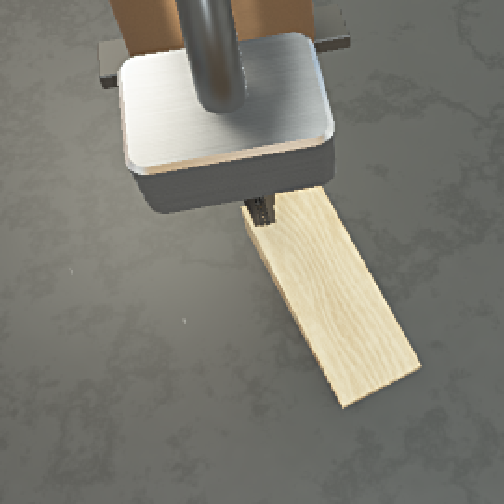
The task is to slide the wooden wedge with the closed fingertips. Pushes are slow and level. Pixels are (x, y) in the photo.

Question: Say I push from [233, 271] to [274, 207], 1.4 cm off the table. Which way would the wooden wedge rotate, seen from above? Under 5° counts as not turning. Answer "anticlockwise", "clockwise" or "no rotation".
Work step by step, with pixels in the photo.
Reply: In the photo, it goes mostly up.
The center of mass is at [315, 267]. Projected to the push's height, it's at [315, 261].
The push's line passes left of the center of mass.
Pushing up, left of the center of mass, turns it clockwise.
Answer: clockwise
